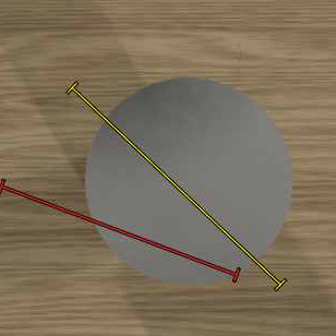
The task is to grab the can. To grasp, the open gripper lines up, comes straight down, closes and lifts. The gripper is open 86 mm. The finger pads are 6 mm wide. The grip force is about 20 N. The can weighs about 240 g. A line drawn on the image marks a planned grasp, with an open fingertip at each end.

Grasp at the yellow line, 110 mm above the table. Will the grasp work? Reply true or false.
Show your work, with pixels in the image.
Open fingertips: (72, 87) and (280, 284)
Way in: clear.
The fingers overlap it by 24 mm from their tips.
Width at the pads: 52 mm
Once gripped, the pads press on it head-on.
Weight: about 240 g
Center of mass: (161, 189), 2 mm horizontally from the middle of where it's gripped
The pads can hold that.
Answer: true
